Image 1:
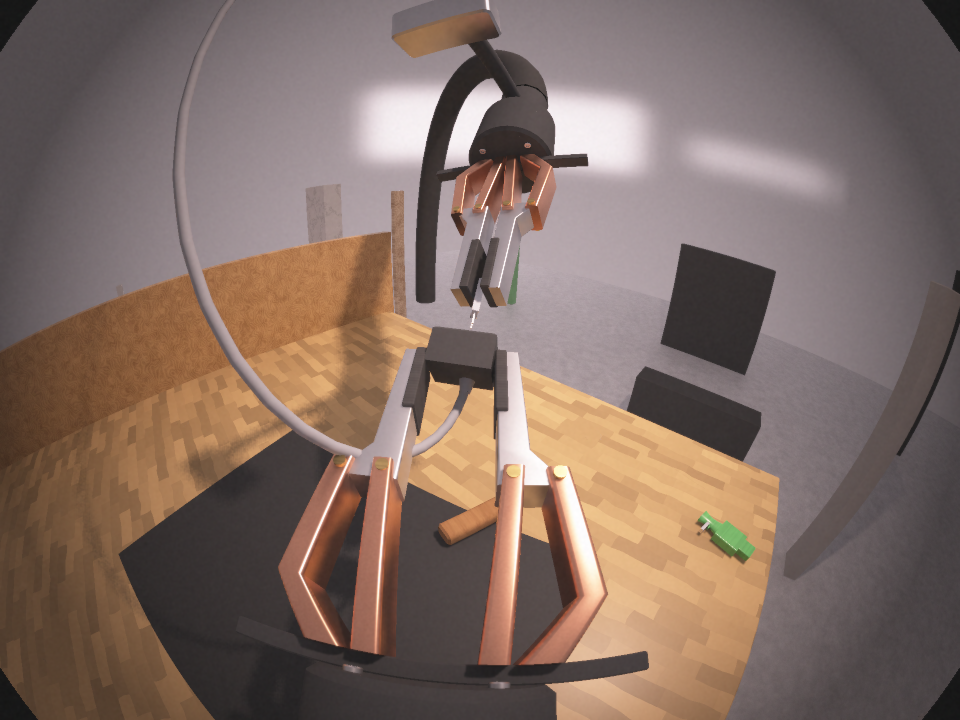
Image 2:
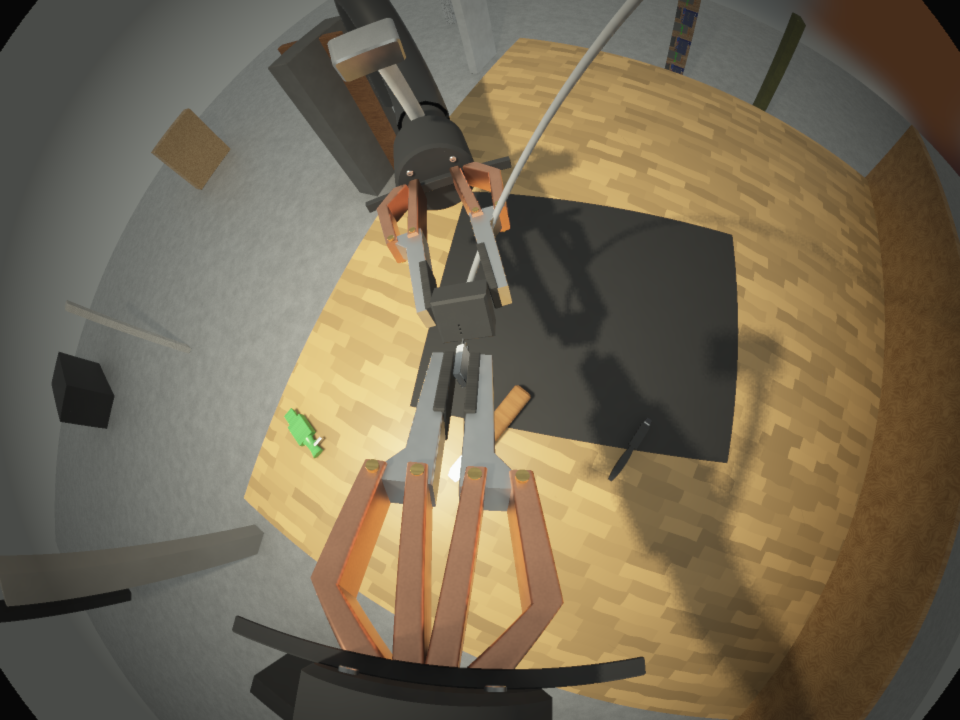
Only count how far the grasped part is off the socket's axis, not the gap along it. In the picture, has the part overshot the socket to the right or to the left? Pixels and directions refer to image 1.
It has overshot to the left.
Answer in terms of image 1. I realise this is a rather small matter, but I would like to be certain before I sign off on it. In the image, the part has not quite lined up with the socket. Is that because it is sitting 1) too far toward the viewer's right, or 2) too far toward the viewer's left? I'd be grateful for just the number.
2
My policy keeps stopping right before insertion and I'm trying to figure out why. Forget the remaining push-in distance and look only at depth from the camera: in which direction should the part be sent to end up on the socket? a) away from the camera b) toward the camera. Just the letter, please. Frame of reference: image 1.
b
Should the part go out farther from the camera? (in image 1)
No
